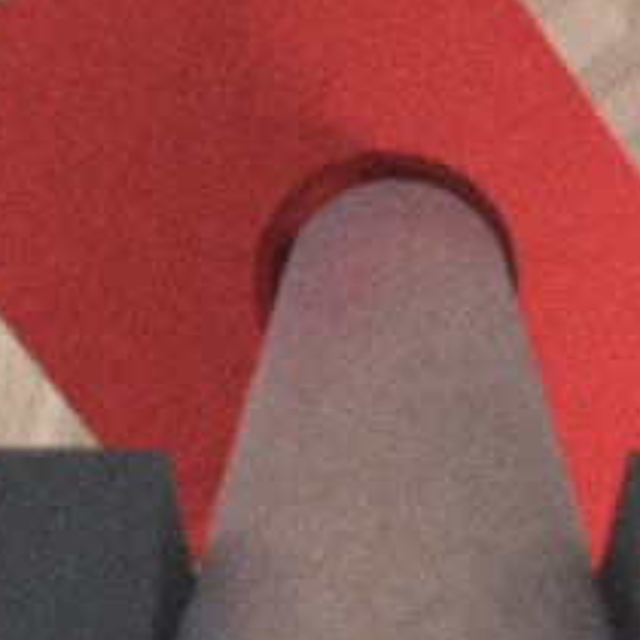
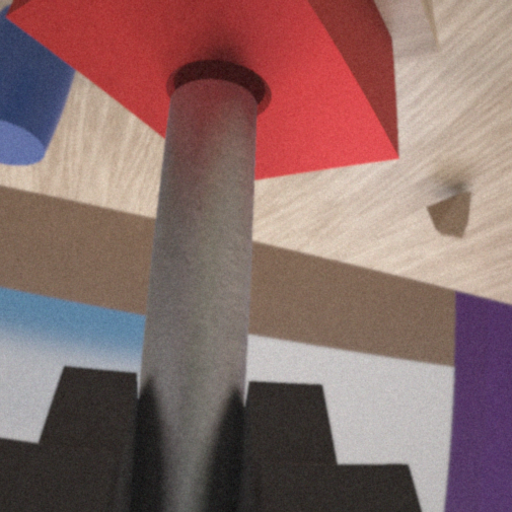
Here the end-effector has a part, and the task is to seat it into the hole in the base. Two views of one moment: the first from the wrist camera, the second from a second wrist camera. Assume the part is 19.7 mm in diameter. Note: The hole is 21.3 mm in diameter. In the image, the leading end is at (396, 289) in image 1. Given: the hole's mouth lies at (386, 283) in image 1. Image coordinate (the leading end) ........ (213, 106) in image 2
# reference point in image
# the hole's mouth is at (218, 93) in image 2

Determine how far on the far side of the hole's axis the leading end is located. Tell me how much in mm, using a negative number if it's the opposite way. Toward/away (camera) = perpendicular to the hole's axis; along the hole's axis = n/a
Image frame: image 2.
0.2

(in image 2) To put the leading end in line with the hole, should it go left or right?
Right

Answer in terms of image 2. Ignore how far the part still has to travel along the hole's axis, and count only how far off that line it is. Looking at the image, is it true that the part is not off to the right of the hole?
Yes

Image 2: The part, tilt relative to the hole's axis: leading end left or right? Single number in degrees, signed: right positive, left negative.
-3

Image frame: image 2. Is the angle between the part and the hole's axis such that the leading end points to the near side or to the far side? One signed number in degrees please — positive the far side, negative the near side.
1

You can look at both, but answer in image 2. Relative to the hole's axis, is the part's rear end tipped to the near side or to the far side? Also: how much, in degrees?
1° to the near side
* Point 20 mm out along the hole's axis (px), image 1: (398, 335)
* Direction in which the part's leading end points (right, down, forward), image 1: [0.00, -0.31, 0.95]
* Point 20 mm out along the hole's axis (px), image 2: (207, 168)
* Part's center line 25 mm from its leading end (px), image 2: (205, 205)
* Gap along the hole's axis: 3.6 mm
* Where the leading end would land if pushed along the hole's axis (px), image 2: (215, 93)
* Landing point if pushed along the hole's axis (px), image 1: (393, 281)
